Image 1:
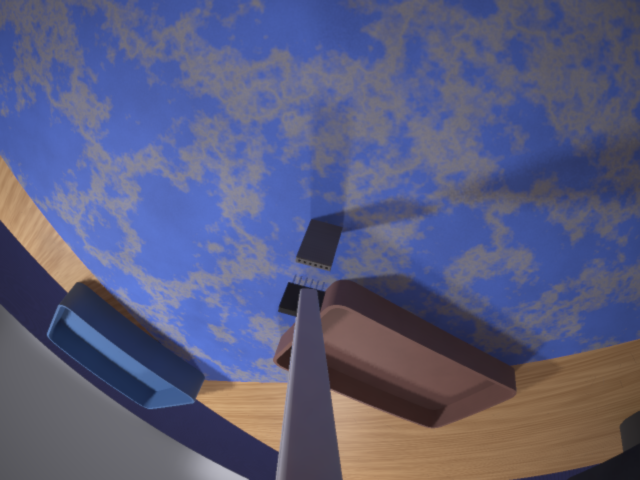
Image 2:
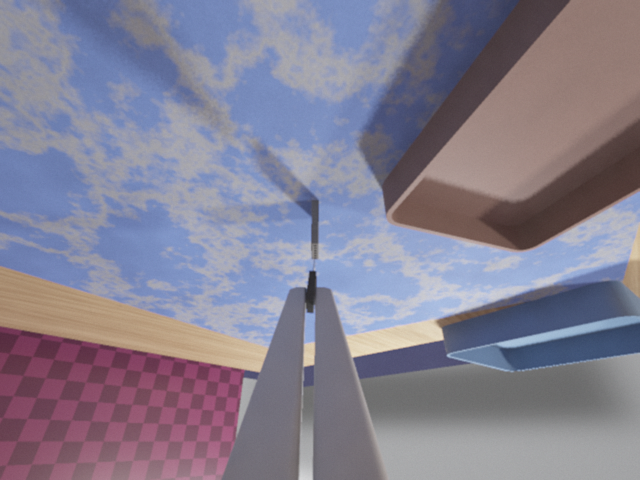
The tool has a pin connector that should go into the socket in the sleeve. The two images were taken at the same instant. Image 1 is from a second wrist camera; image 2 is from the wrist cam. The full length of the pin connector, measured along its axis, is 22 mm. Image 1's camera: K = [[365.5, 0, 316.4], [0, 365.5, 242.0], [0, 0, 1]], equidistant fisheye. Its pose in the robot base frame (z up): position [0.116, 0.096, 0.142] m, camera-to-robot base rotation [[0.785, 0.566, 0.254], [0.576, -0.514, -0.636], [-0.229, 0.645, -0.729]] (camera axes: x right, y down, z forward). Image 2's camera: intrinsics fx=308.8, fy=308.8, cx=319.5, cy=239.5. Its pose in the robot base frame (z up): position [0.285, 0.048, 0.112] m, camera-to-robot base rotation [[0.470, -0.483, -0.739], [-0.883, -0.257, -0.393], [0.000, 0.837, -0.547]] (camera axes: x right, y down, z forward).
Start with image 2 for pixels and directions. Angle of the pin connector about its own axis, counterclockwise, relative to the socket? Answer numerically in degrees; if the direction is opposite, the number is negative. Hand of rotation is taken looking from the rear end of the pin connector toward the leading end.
0
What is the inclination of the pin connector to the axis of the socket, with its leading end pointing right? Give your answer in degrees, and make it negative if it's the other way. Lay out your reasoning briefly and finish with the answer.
Leading end at (314, 266)
20 mm back along its center line: (310, 303)
If it were straight, that would be at (314, 303)
The difference has a component of 4.3 px left
At about 2.13 px/mm, that's 4.3 / 2.13 = 2.0 mm
Its rear end leans asin(2.0 / 20) = 6° that way, so its leading end points right
=> 6
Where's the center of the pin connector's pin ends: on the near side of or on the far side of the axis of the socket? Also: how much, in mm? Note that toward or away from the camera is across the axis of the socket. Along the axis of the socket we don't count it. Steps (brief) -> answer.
Image 2: leading end at (314, 266), socket at (315, 252)
Image 1: leading end at (309, 278), socket at (313, 264)
Let g be the gap along the axis, d the offset away from image 2's camera, and s the offset to the right in image 2
s ≈ 0.0 mm
In image 2 it looks 7.2 mm out along the axis: 0.86 g + 0.51 d = 7.2
In image 1 it looks 0.8 mm across the axis (right is positive): -1.0 d + 0.08 s = 0.8
Solving: g = 8.8 mm, d = -0.8 mm
=> near side, 0.8 mm
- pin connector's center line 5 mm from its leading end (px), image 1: (307, 286)
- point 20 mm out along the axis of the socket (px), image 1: (301, 297)
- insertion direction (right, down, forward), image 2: [0.00, -0.84, 0.55]
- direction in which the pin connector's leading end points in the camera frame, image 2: [0.10, -0.83, 0.56]
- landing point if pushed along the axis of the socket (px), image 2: (314, 251)
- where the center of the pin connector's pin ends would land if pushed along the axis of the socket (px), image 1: (314, 264)
